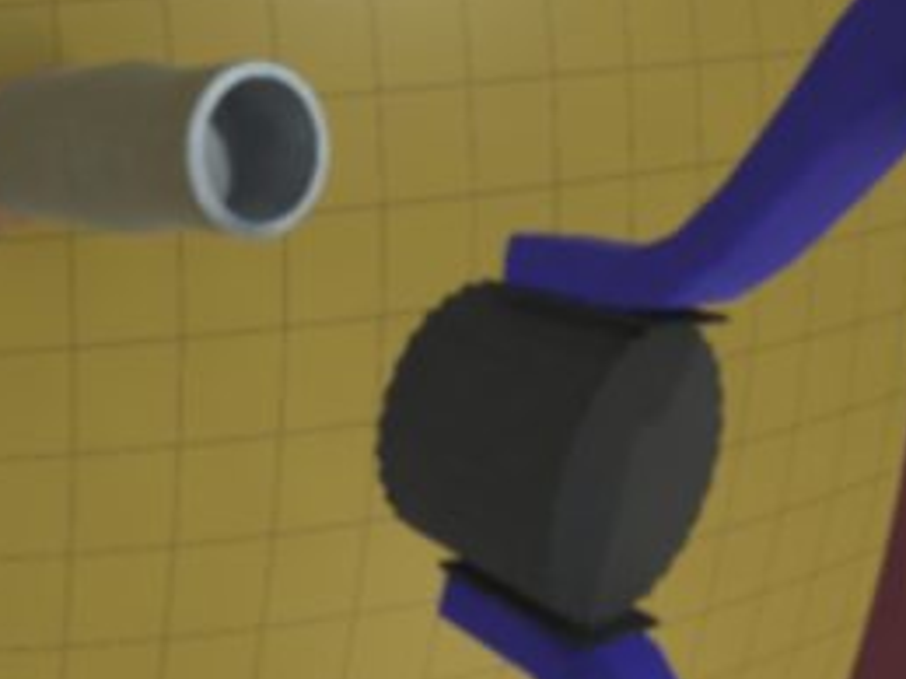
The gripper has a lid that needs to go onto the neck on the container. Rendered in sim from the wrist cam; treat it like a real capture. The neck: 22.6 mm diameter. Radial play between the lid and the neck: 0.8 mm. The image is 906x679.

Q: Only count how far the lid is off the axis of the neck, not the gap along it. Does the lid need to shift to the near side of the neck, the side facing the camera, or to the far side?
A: near

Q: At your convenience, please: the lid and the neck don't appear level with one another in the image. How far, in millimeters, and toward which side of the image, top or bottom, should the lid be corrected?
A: Toward the top, 25.6 mm

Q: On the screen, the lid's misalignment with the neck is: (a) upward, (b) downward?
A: (b) downward

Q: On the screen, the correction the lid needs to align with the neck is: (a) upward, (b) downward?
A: (a) upward

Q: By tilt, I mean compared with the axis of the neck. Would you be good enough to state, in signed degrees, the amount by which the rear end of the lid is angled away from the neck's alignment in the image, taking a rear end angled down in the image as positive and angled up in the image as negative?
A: +2.1°

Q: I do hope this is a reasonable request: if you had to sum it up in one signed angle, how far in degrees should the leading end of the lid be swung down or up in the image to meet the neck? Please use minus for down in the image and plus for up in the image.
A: -2.1°

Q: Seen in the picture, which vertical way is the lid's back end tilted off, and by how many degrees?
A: Down, 2.1°
